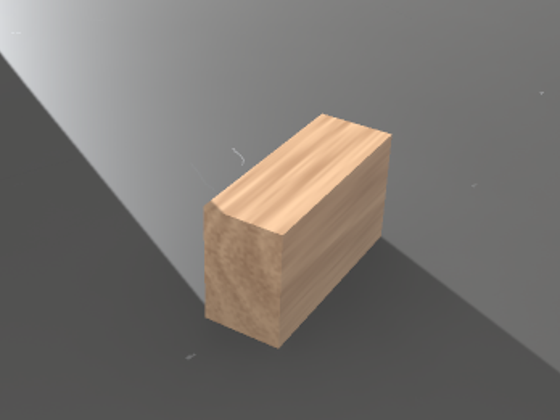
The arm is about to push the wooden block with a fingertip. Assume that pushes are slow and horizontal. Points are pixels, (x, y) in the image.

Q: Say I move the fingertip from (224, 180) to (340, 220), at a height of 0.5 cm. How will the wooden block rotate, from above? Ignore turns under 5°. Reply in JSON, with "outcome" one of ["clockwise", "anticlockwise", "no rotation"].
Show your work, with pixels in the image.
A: In the image, it goes mostly right.
The center of mass is at (301, 222). Projected to the push's height, it's at (300, 257).
The push's line passes above the center of mass.
Pushing right, above the center of mass, turns it clockwise.
Answer: {"outcome": "clockwise"}
